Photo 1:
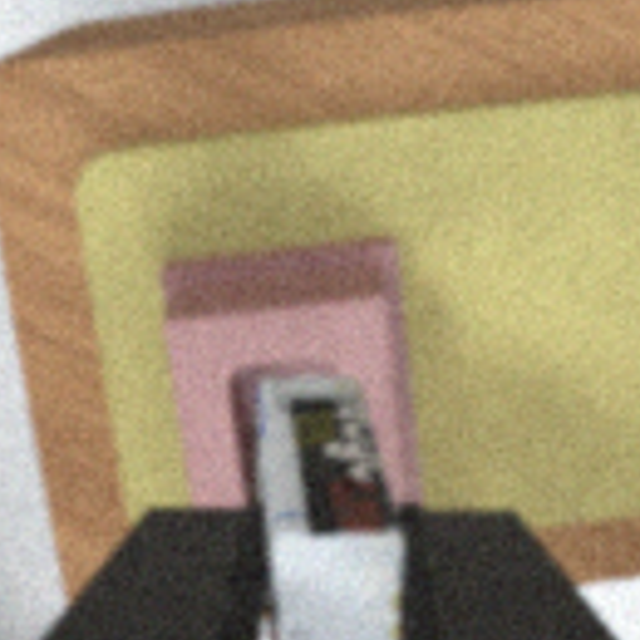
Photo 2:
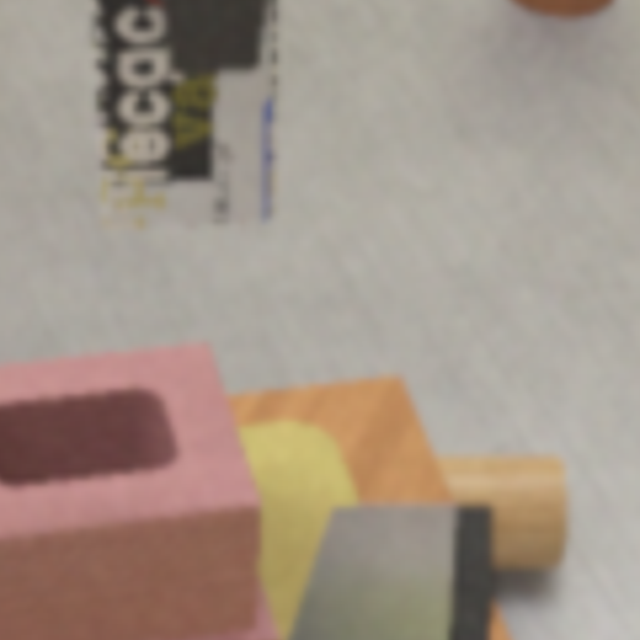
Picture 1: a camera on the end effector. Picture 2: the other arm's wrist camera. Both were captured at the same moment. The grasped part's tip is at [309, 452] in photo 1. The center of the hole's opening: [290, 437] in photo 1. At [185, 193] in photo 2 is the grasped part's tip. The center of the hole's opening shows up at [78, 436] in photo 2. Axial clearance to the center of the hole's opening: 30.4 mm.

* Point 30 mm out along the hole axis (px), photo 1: [281, 543]
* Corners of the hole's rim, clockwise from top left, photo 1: [225, 368], [336, 355], [354, 504], [247, 516]
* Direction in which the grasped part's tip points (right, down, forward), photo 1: [-0.08, -0.34, 0.93]
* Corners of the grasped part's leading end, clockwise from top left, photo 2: [97, 164], [264, 156], [274, 223], [102, 232]
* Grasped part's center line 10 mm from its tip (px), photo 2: [184, 106]
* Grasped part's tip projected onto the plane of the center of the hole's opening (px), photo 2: [178, 450]
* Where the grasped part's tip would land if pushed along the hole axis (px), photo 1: [314, 358]

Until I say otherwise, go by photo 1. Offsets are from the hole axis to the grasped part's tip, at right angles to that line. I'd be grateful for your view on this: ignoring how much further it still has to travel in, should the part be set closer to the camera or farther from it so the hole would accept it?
farther

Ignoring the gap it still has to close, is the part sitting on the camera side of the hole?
Yes

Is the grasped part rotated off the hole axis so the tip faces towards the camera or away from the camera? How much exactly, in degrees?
Towards, 2 deg

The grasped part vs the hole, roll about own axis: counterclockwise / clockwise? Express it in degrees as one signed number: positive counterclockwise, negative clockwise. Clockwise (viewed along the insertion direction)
-7

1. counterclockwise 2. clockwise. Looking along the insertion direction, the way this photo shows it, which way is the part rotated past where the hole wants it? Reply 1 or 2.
2

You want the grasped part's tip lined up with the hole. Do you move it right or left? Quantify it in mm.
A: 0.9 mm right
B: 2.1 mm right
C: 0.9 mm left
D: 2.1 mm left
D

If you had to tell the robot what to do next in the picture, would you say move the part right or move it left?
I'd say move it left.

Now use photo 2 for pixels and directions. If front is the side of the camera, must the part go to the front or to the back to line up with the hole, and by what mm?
To the back, 2.1 mm.

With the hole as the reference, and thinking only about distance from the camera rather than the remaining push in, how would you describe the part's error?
Closer to the camera than the target

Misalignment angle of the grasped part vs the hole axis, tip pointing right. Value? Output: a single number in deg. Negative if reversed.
2
